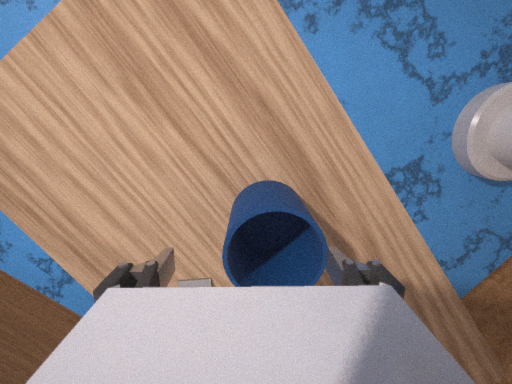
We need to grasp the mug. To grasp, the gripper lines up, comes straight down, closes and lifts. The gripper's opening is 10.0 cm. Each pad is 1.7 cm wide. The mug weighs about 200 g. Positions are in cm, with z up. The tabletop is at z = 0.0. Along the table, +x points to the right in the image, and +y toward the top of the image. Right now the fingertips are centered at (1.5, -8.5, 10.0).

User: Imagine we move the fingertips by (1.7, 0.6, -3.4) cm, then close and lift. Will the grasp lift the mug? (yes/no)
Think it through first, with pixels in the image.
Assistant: Open fingertips: (208, 229) and (336, 228)
Their height above the table: 6.6 cm
Way in: clear.
The fingers overlap it by 1.7 cm from their tips.
Width at the pads: 7.5 cm
Once gripped, the pads press on it about 10° from head-on.
Weight: about 200 g
Center of mass: (270, 236), 2.1 cm horizontally from the middle of where it's gripped
The pads can hold that.
Answer: yes

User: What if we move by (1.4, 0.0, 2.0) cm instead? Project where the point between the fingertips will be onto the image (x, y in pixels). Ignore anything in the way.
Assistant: (274, 276)

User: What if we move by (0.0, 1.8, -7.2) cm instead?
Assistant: (250, 200)

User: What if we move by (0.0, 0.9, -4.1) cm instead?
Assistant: (250, 222)

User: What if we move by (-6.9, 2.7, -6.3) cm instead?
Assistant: (171, 194)

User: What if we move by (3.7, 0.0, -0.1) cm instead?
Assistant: (306, 257)

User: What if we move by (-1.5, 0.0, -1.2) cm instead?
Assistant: (229, 250)

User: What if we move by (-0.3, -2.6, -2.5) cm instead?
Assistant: (247, 271)

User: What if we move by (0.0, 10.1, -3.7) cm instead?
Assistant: (250, 101)
